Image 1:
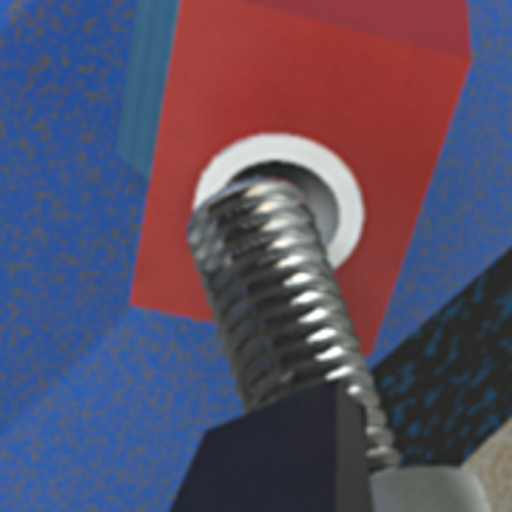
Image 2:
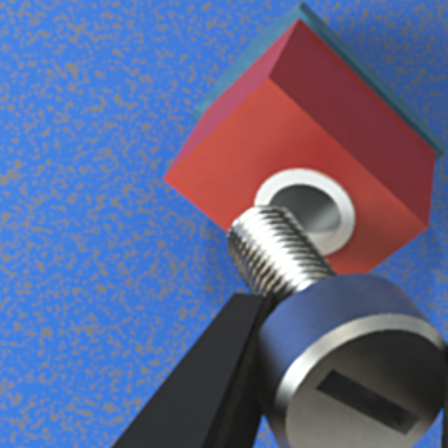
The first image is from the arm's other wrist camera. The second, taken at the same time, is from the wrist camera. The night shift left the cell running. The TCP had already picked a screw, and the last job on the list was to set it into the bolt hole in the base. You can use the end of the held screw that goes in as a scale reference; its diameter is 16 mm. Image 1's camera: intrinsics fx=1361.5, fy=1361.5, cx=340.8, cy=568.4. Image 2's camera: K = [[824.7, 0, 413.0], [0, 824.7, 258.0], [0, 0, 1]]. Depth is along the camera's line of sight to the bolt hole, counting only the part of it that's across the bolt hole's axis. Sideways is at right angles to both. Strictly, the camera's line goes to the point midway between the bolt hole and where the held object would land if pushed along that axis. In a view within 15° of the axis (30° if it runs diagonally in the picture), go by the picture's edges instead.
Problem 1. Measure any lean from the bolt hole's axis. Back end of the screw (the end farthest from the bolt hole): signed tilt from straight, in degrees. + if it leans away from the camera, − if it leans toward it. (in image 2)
-16°
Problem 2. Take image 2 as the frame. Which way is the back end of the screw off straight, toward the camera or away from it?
Toward the camera, by 16°.
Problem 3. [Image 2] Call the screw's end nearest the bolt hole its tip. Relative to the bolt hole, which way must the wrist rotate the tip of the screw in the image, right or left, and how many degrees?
Right, 25 degrees
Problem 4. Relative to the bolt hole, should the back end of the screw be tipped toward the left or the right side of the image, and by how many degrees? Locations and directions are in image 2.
Toward the left side, 25 degrees
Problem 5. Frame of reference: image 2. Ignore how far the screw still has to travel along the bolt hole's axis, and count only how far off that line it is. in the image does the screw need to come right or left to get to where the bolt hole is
right
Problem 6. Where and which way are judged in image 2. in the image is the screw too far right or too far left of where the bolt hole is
too far left
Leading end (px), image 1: (246,216)
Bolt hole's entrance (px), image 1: (278,215)
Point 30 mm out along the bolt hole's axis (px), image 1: (263,360)
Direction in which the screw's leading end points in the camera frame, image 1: [-0.30, -0.90, 0.31]
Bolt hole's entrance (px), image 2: (304,215)
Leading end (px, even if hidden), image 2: (262,237)
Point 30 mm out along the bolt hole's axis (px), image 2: (276,301)
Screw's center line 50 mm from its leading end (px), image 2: (351,374)
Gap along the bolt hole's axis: 9.8 mm
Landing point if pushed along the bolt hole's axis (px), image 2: (272,212)
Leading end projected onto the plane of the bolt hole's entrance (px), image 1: (251,173)
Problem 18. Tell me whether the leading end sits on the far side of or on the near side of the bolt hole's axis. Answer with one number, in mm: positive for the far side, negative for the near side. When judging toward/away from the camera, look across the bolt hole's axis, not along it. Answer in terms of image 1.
-5.6
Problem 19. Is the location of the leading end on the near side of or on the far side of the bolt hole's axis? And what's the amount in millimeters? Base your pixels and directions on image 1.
Near side, 5.6 mm
